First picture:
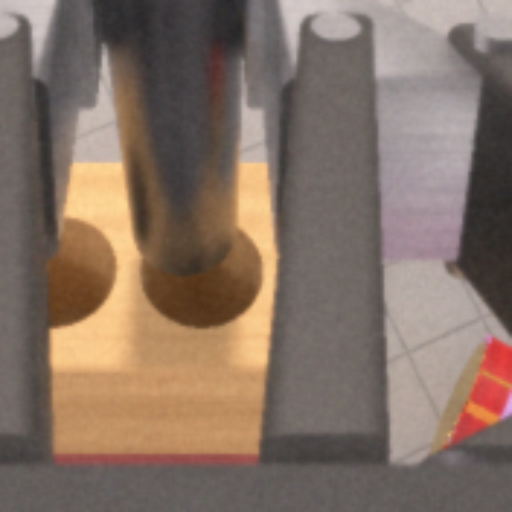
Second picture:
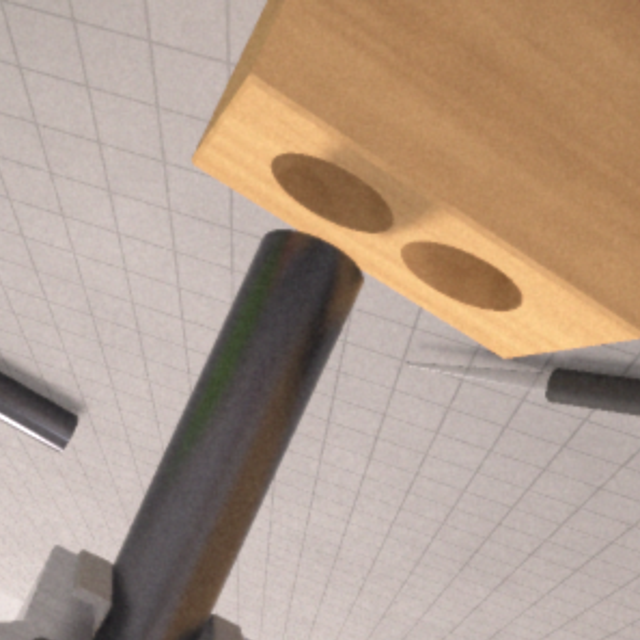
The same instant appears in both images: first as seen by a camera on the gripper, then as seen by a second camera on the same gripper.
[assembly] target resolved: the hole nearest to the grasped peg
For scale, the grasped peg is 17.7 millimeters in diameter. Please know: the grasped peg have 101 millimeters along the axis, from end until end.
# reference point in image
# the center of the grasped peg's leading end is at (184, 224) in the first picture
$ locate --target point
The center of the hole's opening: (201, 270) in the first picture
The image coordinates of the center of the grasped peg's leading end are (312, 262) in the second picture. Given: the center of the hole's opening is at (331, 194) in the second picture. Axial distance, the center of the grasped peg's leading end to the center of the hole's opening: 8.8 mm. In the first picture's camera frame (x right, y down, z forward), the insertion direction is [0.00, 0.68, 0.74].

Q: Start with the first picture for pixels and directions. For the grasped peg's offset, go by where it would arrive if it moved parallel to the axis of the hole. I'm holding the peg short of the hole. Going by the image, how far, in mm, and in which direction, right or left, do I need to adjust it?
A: 2.9 mm, right

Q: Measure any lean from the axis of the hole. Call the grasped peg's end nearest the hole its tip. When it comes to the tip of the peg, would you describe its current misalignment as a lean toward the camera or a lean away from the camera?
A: Away

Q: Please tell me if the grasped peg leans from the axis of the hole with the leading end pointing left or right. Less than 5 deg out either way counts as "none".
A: none

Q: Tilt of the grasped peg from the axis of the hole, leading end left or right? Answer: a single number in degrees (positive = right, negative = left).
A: 1

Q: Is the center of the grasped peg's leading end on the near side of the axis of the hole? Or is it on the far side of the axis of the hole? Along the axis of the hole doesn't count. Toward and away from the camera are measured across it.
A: far side
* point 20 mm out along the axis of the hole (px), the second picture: (270, 316)
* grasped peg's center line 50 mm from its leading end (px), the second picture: (181, 548)
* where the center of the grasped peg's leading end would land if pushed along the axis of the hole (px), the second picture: (338, 210)
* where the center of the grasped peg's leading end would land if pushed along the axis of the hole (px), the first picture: (184, 251)
